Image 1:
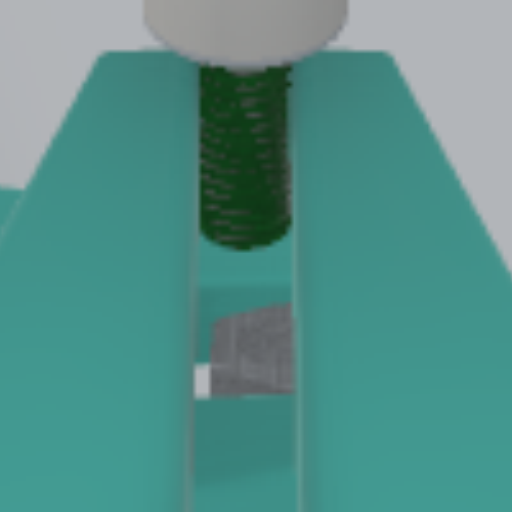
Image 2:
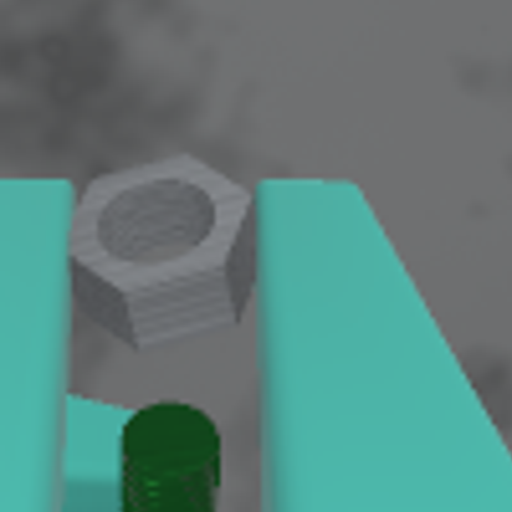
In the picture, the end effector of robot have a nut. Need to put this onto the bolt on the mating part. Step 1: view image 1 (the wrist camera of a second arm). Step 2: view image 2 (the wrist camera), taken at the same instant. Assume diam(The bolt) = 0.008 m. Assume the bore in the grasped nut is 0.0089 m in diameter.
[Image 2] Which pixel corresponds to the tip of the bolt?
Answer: (170, 436)
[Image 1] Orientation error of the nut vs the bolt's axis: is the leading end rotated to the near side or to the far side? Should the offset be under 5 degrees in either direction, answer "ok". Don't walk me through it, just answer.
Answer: far side
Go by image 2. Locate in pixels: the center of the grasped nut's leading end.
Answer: (171, 285)
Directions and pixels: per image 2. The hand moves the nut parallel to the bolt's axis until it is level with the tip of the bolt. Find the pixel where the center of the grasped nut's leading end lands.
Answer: (171, 400)
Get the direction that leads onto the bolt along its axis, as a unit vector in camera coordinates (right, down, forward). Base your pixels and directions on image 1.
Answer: [0.01, -0.84, -0.54]
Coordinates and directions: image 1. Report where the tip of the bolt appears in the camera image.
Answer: (243, 222)
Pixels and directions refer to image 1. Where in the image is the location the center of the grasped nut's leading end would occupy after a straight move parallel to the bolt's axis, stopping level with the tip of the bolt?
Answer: (290, 217)
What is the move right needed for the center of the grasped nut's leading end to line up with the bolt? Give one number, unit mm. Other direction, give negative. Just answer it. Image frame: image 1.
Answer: -3.7
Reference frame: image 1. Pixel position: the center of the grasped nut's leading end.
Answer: (288, 341)
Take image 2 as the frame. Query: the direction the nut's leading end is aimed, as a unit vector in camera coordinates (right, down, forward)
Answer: [0.18, 0.72, 0.67]
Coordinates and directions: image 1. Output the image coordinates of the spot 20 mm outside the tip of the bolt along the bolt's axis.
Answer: (242, 411)
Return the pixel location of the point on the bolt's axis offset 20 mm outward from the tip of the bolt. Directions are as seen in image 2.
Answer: (170, 250)
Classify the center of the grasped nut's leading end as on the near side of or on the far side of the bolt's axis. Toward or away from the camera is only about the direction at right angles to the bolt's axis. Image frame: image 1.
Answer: far side
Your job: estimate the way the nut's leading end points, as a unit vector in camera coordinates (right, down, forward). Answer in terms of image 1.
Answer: [-0.01, -0.92, -0.38]
